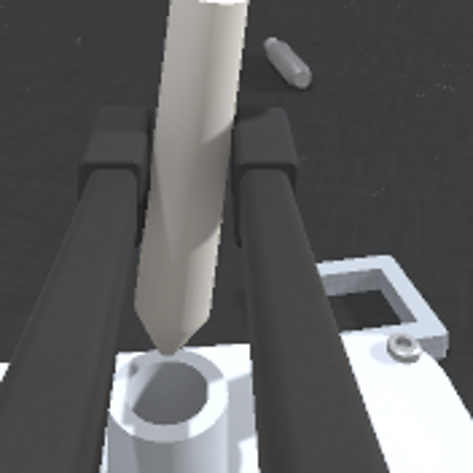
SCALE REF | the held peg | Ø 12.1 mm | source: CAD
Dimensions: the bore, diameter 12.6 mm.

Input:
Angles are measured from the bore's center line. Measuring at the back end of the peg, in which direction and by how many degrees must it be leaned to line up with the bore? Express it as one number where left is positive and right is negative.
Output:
+7°
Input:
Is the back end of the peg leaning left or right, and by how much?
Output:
Right, 7°
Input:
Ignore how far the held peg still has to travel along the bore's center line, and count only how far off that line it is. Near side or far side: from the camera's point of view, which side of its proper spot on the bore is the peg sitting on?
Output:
Far side
